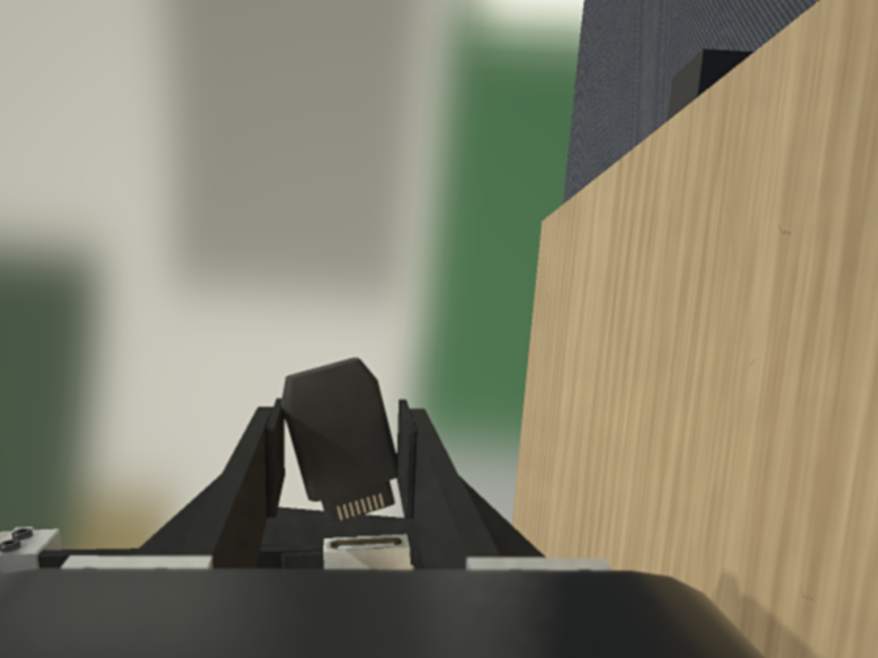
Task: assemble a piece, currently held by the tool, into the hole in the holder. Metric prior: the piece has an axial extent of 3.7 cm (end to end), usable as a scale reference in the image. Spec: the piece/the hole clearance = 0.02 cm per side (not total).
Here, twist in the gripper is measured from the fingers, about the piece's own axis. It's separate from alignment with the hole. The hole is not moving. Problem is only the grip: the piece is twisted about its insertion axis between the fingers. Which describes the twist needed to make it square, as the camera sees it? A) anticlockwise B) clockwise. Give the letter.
B
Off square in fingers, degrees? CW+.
-9°
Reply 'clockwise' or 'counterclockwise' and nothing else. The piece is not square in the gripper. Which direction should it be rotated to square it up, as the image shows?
clockwise
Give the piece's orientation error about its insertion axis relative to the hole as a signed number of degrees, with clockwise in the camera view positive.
-9°
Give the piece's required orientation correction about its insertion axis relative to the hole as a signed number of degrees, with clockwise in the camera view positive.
9°
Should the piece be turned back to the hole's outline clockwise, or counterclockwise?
clockwise
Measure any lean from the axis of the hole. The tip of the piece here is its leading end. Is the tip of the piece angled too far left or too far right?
Too far right
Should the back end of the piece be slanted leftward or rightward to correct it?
It should be slanted rightward.
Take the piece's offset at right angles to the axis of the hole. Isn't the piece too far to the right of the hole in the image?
No
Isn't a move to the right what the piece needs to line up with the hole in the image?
Yes
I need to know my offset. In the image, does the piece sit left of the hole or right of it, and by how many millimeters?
Left of it, 0.8 mm
